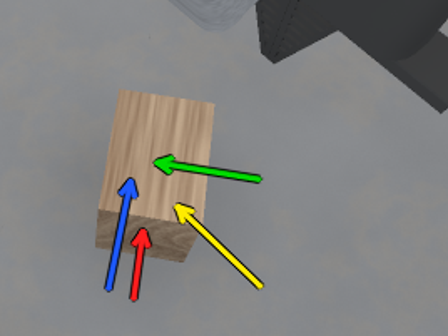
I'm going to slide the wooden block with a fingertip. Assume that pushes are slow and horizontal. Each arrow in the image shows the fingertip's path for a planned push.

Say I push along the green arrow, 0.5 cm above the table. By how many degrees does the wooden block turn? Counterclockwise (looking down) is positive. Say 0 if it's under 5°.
49

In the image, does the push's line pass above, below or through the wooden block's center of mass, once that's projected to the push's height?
Above it

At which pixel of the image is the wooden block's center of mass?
(152, 178)

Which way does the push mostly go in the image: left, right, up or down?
left

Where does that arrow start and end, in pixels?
From (258, 179) to (157, 162)
